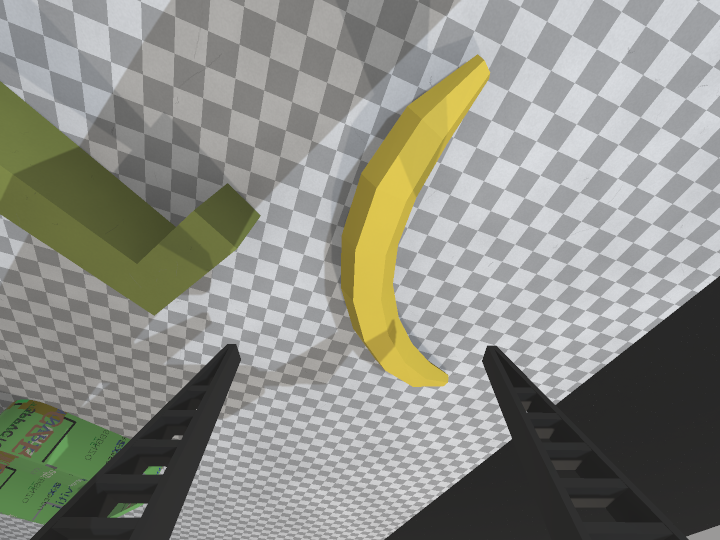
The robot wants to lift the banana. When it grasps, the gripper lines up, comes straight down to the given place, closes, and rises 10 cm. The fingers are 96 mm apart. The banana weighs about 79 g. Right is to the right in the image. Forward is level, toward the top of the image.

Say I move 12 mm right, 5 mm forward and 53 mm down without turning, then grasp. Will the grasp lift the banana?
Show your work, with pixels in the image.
Open fingertips: [293, 268] and [474, 269]
Their height above the table: 9 mm
Way in: clear.
The fingers overlap it by 15 mm from their tips.
Width at the pads: 28 mm
Once gripped, the pads press on it head-on.
Weight: about 79 g
Center of mass: [389, 283], 14 mm horizontally from the middle of where it's gripped
The pads can hold that.
Answer: Yes
